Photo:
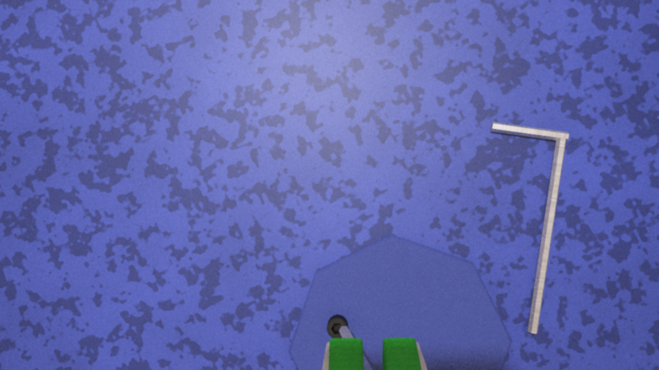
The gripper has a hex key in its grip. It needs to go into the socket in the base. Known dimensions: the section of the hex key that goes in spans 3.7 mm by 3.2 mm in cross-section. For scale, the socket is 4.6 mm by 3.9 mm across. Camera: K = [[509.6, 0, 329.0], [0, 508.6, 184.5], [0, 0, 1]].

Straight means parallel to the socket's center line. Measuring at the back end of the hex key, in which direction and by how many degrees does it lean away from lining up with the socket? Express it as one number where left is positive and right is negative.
-8°
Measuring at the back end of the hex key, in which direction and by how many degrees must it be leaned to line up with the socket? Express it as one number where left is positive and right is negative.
+8°
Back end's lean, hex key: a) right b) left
a
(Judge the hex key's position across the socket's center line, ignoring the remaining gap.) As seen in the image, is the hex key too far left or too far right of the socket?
Too far right
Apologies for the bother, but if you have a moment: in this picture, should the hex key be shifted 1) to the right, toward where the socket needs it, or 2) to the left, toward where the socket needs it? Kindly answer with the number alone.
2
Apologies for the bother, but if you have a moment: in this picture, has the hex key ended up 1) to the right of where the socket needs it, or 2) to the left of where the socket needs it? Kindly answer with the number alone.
1
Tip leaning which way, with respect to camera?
Away from the camera.
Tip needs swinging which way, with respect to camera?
Toward the camera.
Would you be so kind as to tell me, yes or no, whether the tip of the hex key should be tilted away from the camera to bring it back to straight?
No
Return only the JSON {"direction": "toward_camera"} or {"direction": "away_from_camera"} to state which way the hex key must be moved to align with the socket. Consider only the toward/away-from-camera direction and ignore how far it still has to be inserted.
{"direction": "away_from_camera"}
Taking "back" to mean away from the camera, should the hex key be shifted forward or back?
back
